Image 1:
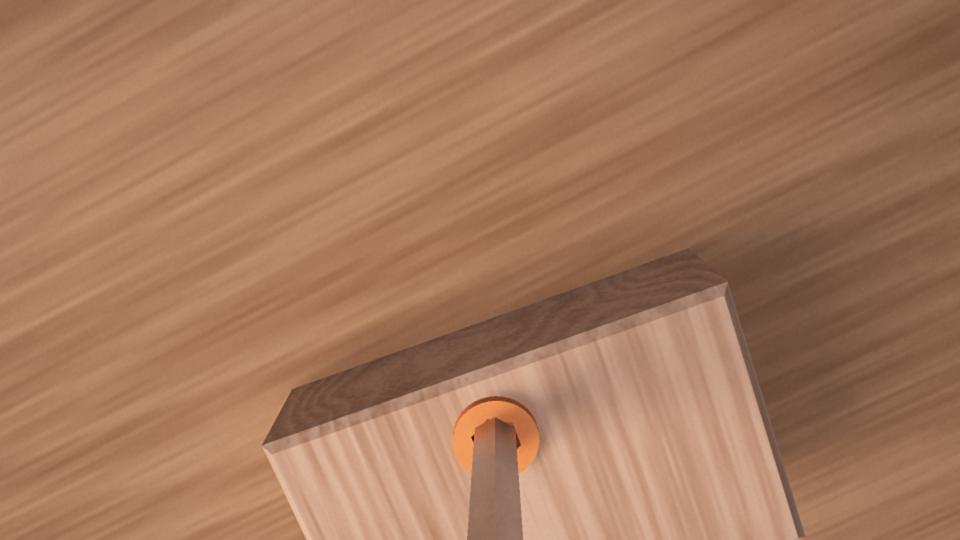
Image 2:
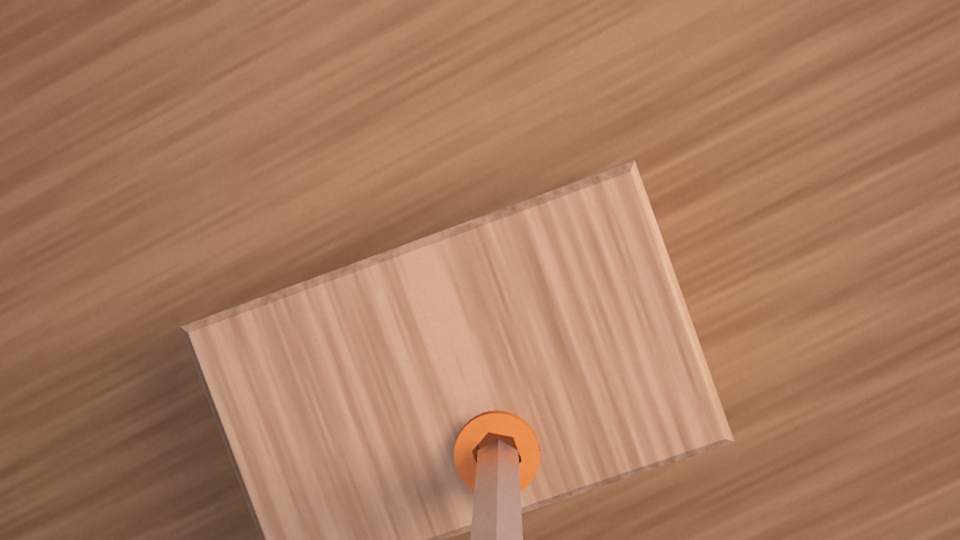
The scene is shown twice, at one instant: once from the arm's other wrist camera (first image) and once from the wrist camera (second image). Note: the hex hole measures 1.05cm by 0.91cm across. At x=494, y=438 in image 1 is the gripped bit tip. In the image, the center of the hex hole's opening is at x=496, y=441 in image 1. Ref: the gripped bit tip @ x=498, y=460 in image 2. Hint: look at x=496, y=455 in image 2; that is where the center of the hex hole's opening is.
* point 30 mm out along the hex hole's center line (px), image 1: x=501, y=519
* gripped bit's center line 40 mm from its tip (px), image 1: x=495, y=530
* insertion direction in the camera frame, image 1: [-0.01, -0.25, 0.97]
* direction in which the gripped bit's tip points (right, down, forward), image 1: [0.02, -0.16, 0.99]
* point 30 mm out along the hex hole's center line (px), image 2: x=490, y=505
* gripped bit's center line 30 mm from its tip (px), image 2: x=496, y=526
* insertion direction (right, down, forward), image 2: [0.06, -0.06, 1.00]
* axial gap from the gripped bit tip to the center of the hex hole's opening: 0.05 cm
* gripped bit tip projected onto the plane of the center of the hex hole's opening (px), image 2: x=498, y=459
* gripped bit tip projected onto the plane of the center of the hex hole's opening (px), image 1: x=494, y=437
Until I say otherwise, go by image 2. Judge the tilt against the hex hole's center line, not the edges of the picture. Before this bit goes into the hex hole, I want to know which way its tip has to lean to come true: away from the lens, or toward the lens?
Away from the lens
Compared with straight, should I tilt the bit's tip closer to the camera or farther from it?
Farther from the camera.
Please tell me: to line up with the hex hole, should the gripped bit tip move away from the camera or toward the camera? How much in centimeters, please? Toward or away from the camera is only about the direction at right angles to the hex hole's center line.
toward, 0.08 cm
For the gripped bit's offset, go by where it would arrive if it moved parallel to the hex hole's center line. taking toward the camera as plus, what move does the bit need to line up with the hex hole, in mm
+0.8 mm
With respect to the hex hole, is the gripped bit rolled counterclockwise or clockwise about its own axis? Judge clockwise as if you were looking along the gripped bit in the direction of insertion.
clockwise
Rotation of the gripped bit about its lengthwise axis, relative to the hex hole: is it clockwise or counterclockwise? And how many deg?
clockwise, 20°
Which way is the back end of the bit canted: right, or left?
It's canted right.
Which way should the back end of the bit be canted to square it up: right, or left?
It should be canted left.
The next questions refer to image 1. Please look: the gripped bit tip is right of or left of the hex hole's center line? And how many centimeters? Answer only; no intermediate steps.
left, 0.02 cm
